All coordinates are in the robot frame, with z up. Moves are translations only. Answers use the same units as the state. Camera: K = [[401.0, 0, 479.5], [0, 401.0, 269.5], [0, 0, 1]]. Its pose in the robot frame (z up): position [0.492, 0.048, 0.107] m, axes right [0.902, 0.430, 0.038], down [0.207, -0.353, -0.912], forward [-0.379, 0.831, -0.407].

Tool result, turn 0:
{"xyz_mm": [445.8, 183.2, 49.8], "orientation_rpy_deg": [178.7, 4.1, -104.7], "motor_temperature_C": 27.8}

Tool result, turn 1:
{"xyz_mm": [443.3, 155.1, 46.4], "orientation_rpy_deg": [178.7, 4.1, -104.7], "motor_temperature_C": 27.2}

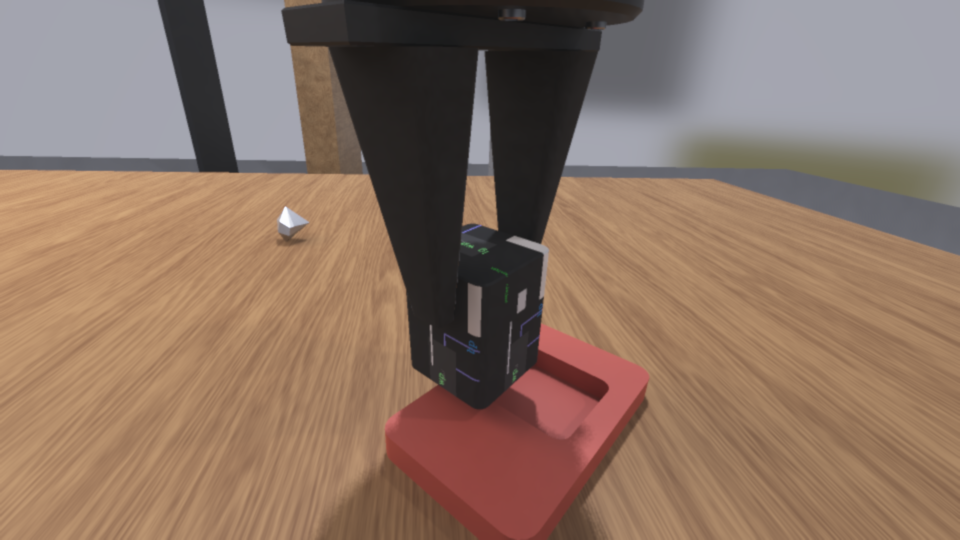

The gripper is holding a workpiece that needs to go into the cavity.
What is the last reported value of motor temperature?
27.2 C
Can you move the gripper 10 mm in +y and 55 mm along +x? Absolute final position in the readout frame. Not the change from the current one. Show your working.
Now at [443.3, 155.1, 46.4]
Move by [55.0, 10.0, 0.0]
x: 443.3 + 55.0 = 498.3
y: 155.1 + 10.0 = 165.1
z: 46.4 + 0.0 = 46.4
=> [498.3, 165.1, 46.4]
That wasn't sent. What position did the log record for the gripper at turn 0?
[445.8, 183.2, 49.8]
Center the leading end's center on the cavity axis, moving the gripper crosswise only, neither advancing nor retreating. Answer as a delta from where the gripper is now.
[24.8, 6.6, 0.0]
